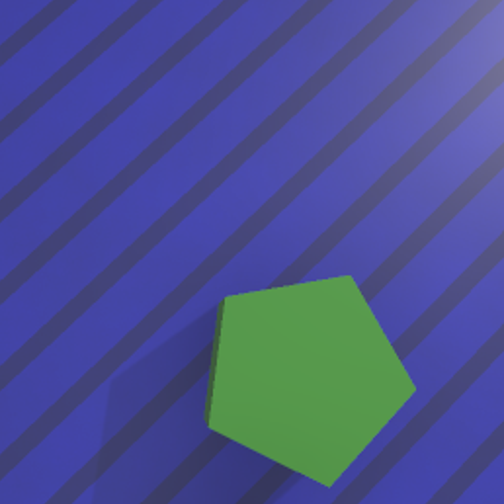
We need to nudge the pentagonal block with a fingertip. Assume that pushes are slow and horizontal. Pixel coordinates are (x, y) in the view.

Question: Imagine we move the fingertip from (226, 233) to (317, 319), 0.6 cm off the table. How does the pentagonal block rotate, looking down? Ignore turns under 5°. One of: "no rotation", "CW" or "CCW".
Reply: CW
